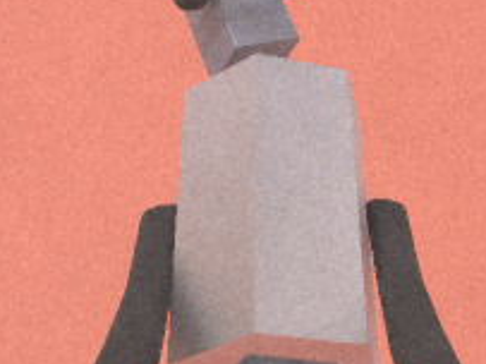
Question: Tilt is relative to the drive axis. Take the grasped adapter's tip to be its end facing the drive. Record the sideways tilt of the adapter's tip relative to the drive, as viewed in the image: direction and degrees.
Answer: Right, 19°
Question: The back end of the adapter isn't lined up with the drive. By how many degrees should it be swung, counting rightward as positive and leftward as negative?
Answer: +19°
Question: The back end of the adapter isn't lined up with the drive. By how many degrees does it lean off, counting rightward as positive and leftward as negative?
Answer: -19°
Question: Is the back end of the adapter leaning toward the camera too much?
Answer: Yes
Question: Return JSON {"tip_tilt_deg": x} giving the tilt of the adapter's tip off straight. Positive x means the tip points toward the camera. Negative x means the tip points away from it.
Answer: {"tip_tilt_deg": -13}
